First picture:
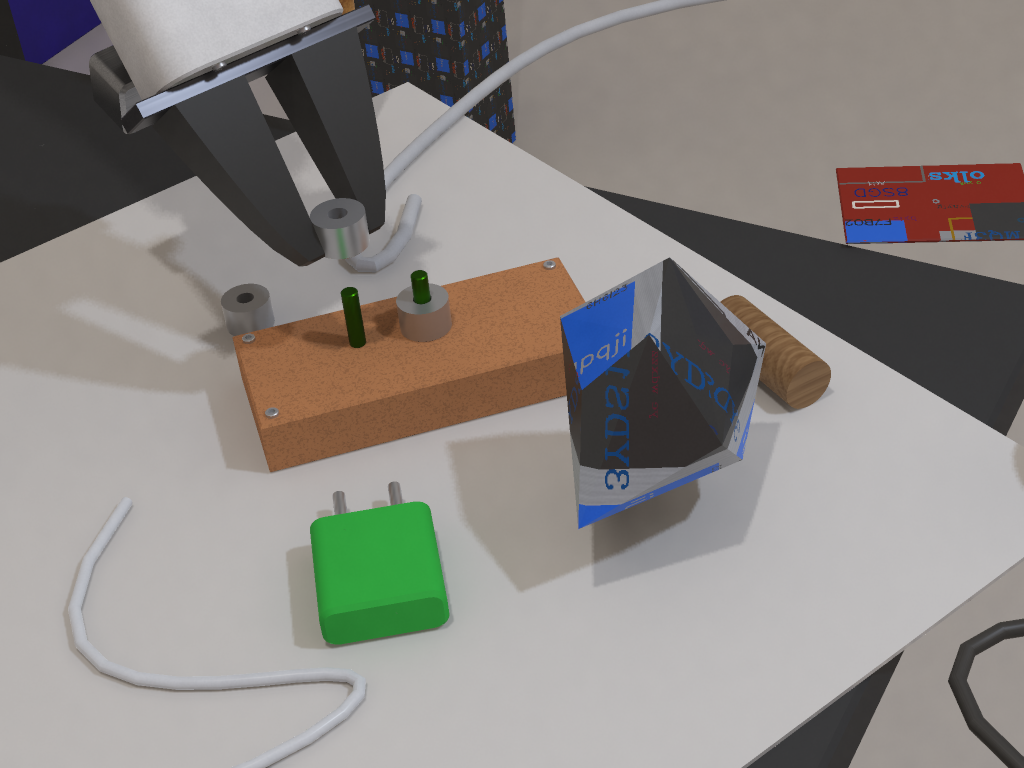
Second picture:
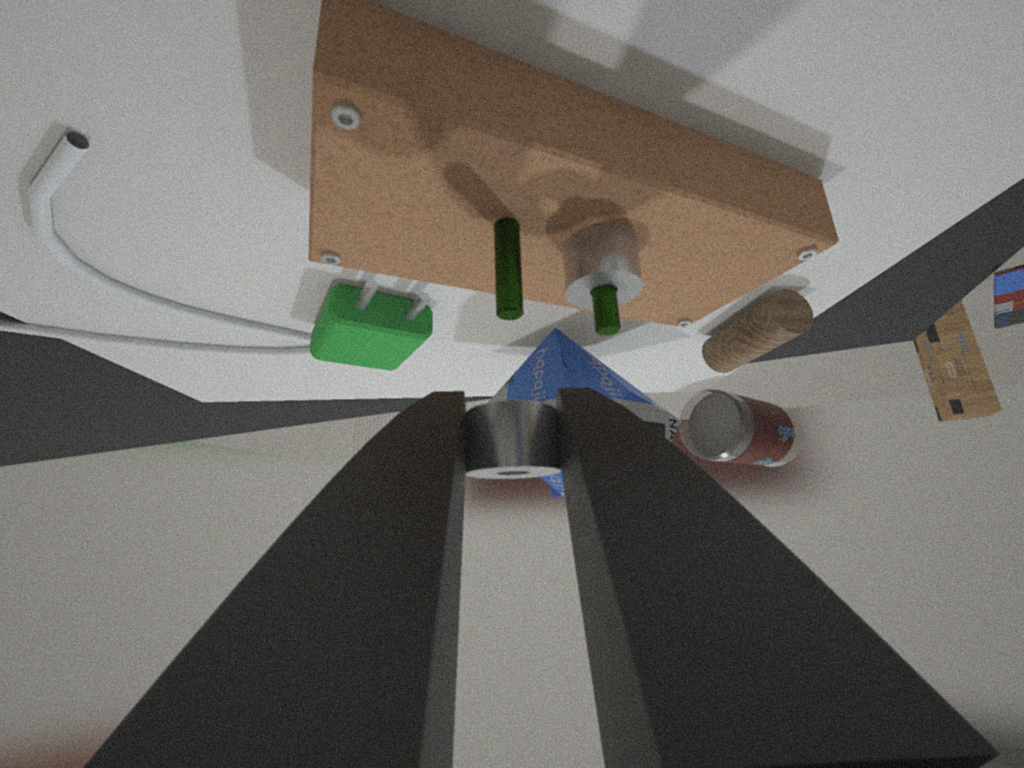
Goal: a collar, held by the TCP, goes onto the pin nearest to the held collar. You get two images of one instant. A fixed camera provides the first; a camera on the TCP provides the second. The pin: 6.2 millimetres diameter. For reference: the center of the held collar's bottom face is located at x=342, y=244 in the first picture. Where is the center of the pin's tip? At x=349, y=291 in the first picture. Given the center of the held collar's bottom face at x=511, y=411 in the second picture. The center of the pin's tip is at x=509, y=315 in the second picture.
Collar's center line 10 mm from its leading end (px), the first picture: x=338, y=220
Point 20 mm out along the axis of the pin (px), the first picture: x=341, y=244
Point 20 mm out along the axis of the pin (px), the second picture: x=513, y=402
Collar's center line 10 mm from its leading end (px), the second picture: x=512, y=459
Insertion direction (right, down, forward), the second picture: [-0.03, -0.95, 0.30]
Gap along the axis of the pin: 21.5 mm
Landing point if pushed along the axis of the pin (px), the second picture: x=508, y=319
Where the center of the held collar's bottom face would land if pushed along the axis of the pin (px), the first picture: x=351, y=293
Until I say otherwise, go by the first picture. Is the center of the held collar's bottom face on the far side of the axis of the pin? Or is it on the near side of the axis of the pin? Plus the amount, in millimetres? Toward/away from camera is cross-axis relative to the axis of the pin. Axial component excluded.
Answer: 1.9 mm to the near side
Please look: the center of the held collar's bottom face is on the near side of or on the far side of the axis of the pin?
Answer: Near side
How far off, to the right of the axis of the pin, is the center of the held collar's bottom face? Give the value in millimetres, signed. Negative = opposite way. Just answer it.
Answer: 0.6
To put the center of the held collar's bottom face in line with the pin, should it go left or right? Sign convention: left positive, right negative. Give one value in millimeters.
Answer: 0.6
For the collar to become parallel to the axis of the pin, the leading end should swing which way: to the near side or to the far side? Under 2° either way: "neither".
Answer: neither
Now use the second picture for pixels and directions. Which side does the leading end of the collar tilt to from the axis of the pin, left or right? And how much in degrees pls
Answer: 0°
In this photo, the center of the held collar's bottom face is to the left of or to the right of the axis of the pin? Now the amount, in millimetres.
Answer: 0.5 mm left
